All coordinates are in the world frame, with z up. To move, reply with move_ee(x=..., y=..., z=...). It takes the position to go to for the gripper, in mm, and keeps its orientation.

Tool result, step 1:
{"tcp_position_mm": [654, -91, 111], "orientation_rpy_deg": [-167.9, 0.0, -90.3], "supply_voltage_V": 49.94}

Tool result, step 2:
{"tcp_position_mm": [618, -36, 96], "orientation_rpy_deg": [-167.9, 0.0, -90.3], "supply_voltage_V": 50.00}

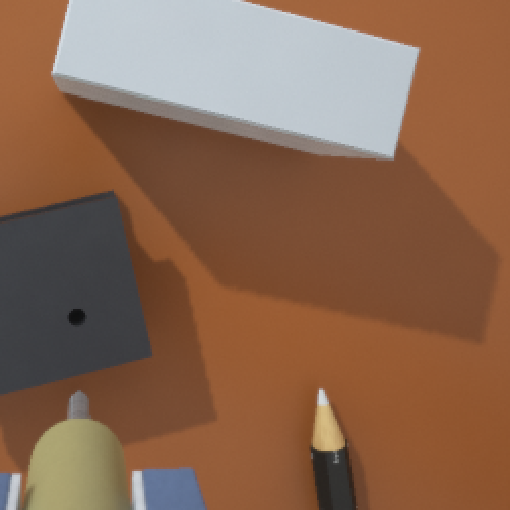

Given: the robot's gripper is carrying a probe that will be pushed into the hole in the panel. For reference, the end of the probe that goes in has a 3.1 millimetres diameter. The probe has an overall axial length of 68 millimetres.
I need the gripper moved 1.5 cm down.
move_ee(x=618, y=-36, z=81)
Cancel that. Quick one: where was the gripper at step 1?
[654, -91, 111]
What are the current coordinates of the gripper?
[618, -36, 96]
